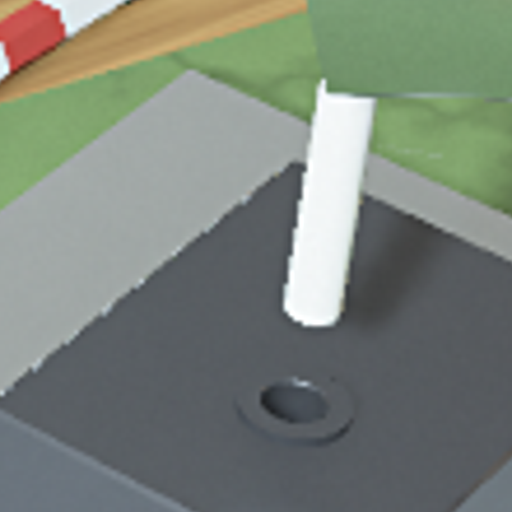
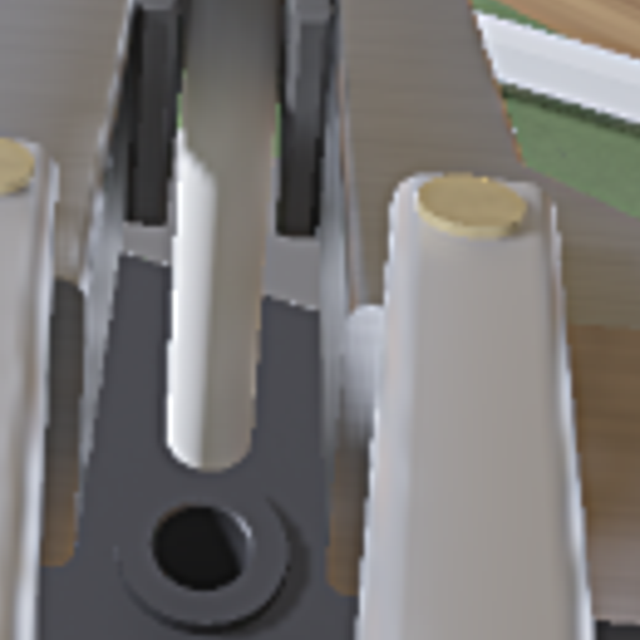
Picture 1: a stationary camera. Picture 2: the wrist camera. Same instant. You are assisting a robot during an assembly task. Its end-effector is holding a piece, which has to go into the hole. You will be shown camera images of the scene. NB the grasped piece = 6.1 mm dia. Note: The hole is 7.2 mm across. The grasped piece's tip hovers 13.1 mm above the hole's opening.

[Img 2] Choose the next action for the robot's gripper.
It's lined up and straight, so push it straight in.

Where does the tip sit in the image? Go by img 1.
(312, 307)

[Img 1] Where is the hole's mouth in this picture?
(294, 401)

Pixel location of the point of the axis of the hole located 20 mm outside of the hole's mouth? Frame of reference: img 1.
(319, 256)

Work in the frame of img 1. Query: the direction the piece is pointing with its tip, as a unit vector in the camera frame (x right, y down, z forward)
[-0.04, 0.83, 0.55]

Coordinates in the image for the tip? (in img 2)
(209, 433)

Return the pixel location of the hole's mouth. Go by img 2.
(202, 545)

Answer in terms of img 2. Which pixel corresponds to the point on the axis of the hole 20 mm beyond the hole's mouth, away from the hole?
(213, 367)

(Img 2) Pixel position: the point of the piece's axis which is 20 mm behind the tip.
(221, 240)

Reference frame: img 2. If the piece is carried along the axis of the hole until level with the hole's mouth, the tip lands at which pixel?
(201, 548)

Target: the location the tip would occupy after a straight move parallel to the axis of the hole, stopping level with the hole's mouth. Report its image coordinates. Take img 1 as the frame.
(296, 402)
